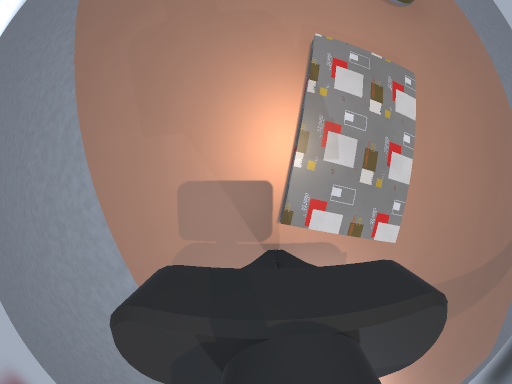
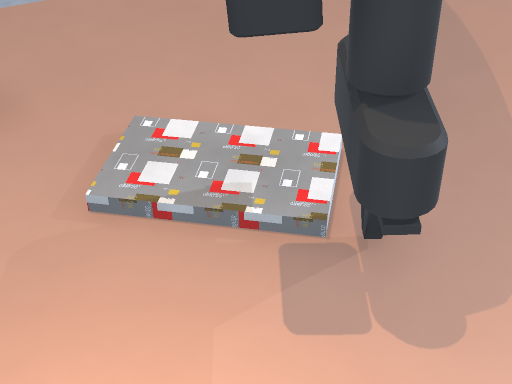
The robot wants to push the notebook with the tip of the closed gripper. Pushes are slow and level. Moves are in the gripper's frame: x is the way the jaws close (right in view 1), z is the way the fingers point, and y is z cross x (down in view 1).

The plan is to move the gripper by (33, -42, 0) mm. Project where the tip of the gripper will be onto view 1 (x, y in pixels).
(322, 197)

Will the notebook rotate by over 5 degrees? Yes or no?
No
